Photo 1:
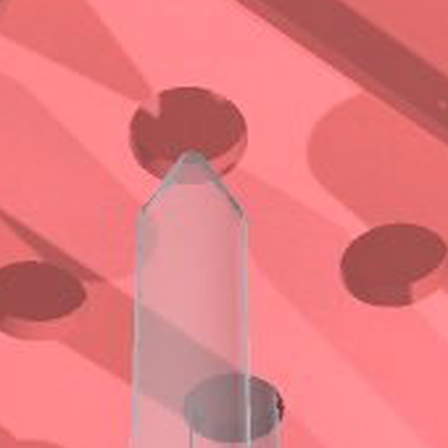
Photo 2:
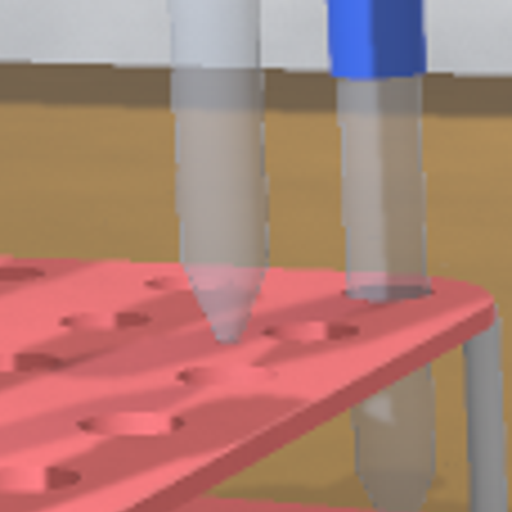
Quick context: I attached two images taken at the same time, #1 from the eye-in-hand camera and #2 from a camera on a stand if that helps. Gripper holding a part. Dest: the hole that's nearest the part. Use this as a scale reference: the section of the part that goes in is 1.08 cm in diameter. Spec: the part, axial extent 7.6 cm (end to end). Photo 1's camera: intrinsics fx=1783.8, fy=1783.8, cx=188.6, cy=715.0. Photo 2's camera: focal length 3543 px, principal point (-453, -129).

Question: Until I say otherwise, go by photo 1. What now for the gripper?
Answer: It's lined up and straight, so push it straight in.
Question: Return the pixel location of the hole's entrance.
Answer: (188, 137)
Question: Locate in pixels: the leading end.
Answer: (191, 162)
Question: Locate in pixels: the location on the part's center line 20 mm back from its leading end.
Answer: (191, 301)
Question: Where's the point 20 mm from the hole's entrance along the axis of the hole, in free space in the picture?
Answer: (187, 273)
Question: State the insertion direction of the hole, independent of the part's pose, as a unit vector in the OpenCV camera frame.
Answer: [0.00, -0.84, 0.55]
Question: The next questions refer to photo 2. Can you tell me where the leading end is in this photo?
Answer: (228, 340)
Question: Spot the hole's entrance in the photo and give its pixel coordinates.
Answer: (226, 375)
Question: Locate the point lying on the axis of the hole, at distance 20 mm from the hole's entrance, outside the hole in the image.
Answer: (218, 212)
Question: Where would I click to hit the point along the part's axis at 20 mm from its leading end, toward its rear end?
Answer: (221, 177)
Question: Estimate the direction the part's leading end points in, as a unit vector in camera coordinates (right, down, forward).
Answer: [0.05, 1.00, 0.05]
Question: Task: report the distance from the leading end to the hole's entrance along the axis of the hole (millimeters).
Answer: 4.3
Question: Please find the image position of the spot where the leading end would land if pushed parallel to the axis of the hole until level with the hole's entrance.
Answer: (230, 375)
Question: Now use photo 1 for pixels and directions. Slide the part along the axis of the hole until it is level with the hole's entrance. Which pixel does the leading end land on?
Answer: (191, 134)
